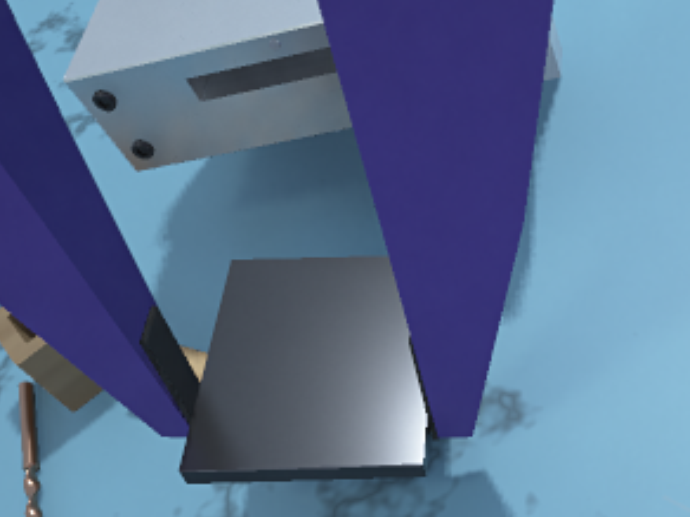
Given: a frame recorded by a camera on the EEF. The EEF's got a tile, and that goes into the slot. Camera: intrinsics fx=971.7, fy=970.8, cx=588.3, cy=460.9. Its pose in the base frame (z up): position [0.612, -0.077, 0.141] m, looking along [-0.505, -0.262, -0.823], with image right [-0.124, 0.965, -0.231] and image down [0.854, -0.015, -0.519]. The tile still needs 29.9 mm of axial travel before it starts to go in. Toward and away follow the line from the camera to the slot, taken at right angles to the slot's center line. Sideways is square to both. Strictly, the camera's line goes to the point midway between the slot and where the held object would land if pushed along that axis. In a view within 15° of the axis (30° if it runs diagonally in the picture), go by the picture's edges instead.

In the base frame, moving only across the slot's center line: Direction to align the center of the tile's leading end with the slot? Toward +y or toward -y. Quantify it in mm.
3.6 mm -y
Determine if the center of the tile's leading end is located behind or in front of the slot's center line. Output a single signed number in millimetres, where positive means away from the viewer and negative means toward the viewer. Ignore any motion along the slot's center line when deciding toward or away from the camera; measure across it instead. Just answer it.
15.9
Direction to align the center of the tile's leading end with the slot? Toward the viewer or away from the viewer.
Toward
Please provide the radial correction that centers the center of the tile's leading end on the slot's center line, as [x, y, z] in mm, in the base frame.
[0.5, -3.6, 22.3]
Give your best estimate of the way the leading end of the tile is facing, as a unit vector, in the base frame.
[-0.98, -0.17, -0.03]
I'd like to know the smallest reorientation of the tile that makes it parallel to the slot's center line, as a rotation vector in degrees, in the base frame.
[0, 2, -3]
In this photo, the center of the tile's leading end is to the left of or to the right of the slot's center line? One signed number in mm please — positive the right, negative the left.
16.0
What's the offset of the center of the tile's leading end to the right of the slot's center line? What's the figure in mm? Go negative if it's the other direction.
16.0
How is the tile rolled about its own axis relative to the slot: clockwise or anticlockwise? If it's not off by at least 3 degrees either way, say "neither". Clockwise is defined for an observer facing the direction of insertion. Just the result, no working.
Clockwise
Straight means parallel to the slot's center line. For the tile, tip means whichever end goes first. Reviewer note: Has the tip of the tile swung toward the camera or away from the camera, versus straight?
The tip has swung 3° away from the camera.
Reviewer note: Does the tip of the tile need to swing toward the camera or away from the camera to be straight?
The tip needs to swing 3° toward the camera.
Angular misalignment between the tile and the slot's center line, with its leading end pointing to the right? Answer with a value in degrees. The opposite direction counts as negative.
-1
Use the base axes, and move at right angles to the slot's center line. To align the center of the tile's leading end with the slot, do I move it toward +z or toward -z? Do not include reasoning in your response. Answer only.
+z
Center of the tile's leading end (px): (337, 263)
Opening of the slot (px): (289, 69)
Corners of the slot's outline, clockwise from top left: (185, 79), (383, 34), (395, 59), (200, 101)
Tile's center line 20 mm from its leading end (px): (324, 342)
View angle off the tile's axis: 45 degrees
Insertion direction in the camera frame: [0.00, -0.85, 0.53]
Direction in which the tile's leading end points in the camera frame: [-0.03, -0.82, 0.57]
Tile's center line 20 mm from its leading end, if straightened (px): (322, 345)
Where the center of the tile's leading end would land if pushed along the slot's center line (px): (357, 157)
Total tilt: 3 degrees
